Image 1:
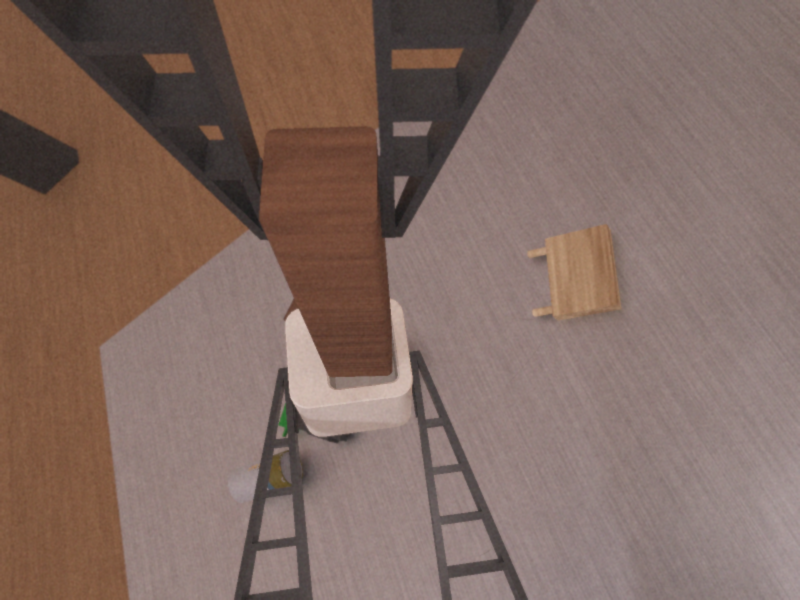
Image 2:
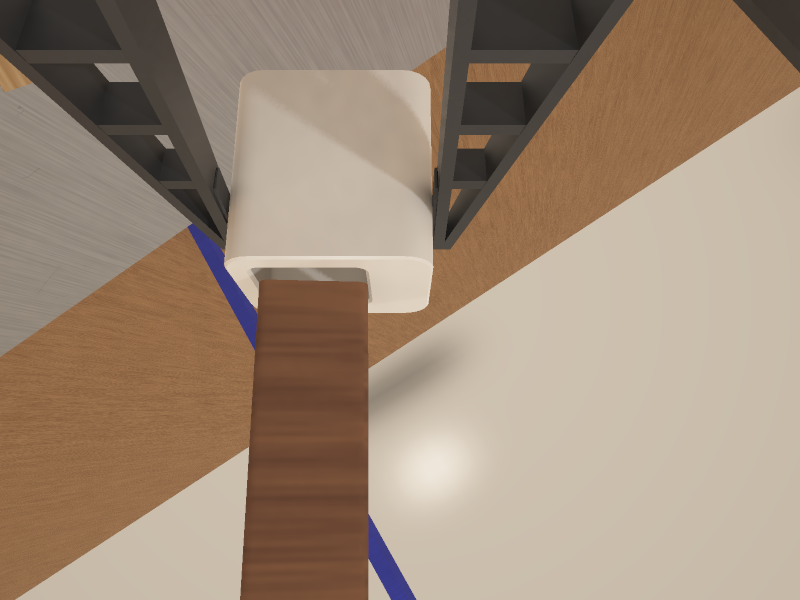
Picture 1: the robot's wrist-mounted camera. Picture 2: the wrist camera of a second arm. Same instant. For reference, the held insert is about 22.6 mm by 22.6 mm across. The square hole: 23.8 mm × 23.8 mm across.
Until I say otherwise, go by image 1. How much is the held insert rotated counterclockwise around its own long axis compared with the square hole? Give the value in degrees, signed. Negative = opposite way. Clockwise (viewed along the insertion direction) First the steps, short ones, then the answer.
Across its leading end, its midline runs from x=327, y=346 to x=392, y=344
Matched to the square hole, that would run from x=327, y=349 to x=391, y=341
So it's rolled about 6° clockwise
Final answer: -6
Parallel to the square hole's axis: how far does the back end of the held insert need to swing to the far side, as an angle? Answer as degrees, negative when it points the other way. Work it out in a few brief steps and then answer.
Leading end at x=359, y=345
50 mm back along its center line: x=346, y=289
If it were straight, that would be at x=349, y=282
The difference has a component of 5.9 px to the near side
At about 3.22 px/mm, that's 5.9 / 3.22 = 1.8 mm
Its back end leans asin(1.8 / 50) = 2° that way, so its leading end points to the far side
Final answer: 2
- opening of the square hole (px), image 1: x=360, y=352
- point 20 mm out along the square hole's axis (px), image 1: x=357, y=331
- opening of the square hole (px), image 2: x=313, y=287
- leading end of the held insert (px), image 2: x=314, y=299
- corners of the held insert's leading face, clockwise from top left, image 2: x=258, y=279, x=368, y=281, x=362, y=316, x=267, y=314
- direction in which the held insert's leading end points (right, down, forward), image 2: [-0.02, -0.94, 0.34]
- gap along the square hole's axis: 2.1 mm
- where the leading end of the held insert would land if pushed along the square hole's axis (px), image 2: x=315, y=290
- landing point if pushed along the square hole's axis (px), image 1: x=360, y=347
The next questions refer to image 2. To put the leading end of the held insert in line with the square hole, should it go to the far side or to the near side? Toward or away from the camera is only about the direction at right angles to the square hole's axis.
near side
